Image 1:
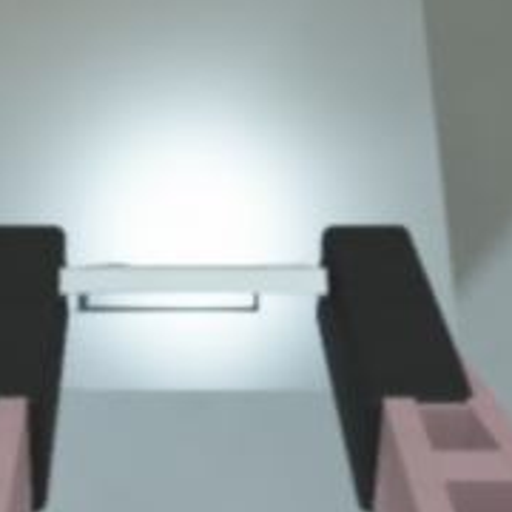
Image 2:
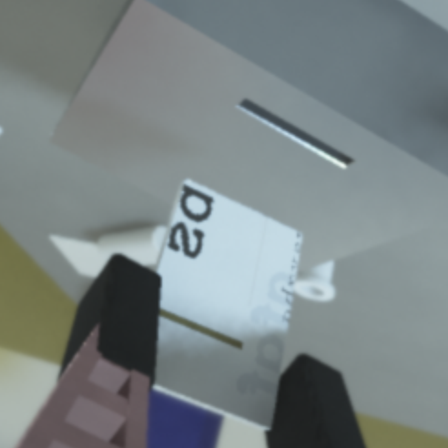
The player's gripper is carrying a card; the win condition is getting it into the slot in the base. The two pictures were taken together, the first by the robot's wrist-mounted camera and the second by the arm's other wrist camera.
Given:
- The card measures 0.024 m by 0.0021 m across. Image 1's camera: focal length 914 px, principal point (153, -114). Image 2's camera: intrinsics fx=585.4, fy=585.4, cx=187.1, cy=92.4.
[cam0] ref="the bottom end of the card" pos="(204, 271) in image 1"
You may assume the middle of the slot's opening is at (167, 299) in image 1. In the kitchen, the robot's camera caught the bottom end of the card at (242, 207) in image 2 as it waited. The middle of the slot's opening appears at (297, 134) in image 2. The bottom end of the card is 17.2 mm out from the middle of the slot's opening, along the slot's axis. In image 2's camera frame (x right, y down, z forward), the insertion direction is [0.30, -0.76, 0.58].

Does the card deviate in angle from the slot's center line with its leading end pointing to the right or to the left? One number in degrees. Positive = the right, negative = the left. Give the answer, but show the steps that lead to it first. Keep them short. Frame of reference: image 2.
Leading end at (242, 207)
30 mm back along its center line: (201, 389)
If it were straight, that would be at (192, 385)
The difference has a component of 8.8 px to the right
At about 6.88 px/mm, that's 8.8 / 6.88 = 1.3 mm
Its rear end leans asin(1.3 / 30) = 2° that way, so its leading end points to the left
Answer: -2
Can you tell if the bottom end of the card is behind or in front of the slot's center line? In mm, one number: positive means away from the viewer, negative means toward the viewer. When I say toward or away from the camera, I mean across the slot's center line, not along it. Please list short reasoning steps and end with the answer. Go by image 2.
Leading end at (242, 207), slot at (297, 134)
Gap along the axis ≈ 17.2 mm
Pushed straight in, it lands at (264, 130)
Its miss has a component of 4.5 px away from the viewer
Scale that way ≈ 2.96 px/mm
Offset = 4.5 / 2.96 = 1.5 mm
Answer: 1.5
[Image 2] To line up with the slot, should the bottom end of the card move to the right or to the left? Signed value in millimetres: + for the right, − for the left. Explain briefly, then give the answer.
Leading end at (242, 207), slot at (297, 134)
Gap along the axis ≈ 17.2 mm
Pushed straight in, it lands at (264, 130)
Its miss has a component of 32.5 px to the left
Scale that way ≈ 5.29 px/mm
Offset = 32.5 / 5.29 = 6.1 mm
Answer: 6.1
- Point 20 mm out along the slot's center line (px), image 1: (163, 308)
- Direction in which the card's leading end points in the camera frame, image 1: [0.09, 0.36, 0.93]
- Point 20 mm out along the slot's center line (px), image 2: (274, 228)
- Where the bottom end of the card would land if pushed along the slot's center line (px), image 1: (203, 268)
